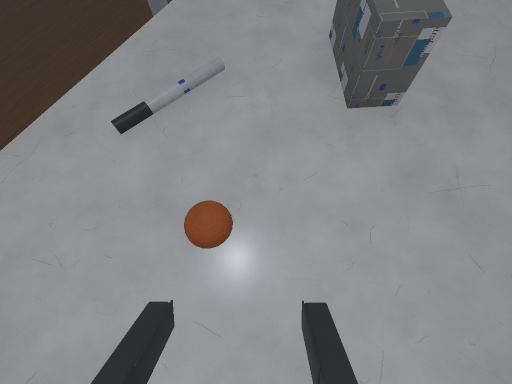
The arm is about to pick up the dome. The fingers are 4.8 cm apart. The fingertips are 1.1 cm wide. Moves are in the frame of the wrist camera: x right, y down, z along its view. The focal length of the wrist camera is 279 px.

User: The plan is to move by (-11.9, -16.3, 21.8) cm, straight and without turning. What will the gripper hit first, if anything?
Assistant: The marker

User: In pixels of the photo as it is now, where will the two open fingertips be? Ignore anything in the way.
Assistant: (126, 90) and (167, 89)

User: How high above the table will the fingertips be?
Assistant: 0.2 cm

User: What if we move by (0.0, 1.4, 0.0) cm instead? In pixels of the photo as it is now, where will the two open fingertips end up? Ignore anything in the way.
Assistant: (173, 349) and (301, 351)

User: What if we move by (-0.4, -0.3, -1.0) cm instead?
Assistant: (152, 318) and (294, 319)

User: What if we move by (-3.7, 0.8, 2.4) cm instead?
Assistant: (108, 307) and (211, 308)

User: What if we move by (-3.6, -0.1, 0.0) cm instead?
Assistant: (77, 311) and (204, 311)

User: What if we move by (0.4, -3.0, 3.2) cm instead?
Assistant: (201, 223) and (299, 223)

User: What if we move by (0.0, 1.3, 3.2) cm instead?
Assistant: (192, 311) and (290, 312)

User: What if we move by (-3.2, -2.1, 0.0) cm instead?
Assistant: (89, 257) and (216, 257)

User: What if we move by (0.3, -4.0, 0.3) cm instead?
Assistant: (184, 206) and (309, 206)
